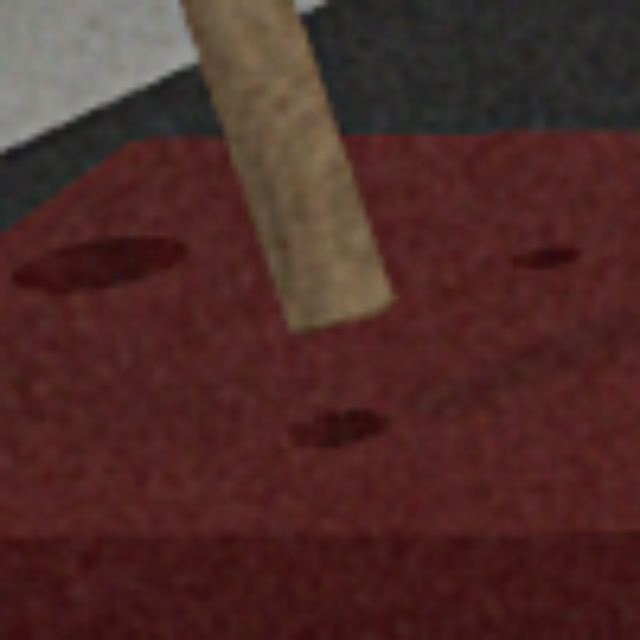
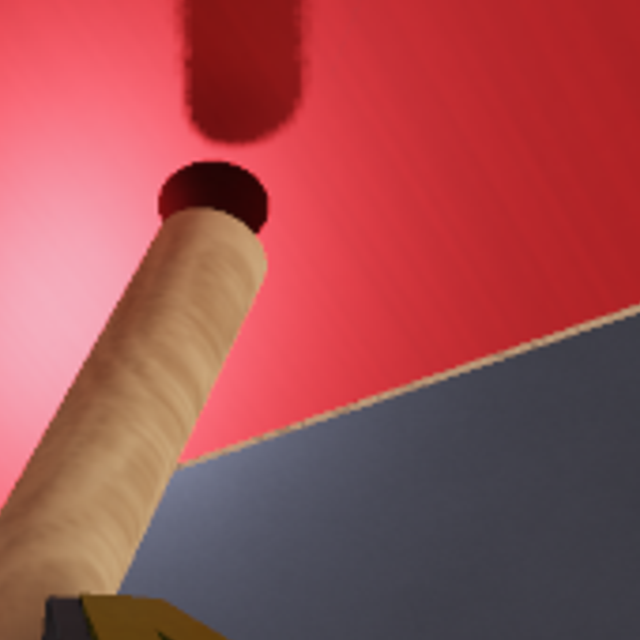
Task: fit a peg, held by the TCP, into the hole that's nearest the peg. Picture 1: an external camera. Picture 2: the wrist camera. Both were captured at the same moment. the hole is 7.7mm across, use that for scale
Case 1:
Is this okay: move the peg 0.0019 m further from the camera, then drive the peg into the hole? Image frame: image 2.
Not yet. Swing the peg's tail end 13.6° to the right, pivoting on its tip. Then make that move, and guide it straight in.
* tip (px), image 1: (344, 321)
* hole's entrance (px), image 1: (338, 429)
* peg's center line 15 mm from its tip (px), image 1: (276, 117)
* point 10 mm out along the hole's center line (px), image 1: (312, 295)
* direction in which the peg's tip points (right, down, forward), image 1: [0.26, 0.94, 0.22]
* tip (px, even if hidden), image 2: (212, 251)
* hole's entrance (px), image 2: (213, 206)
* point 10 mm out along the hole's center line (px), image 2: (203, 296)
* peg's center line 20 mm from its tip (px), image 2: (105, 459)
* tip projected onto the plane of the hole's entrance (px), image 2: (219, 184)
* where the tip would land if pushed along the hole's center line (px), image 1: (363, 422)

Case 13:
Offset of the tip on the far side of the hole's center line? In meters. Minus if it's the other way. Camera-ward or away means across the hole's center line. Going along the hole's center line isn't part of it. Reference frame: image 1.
+0.0006
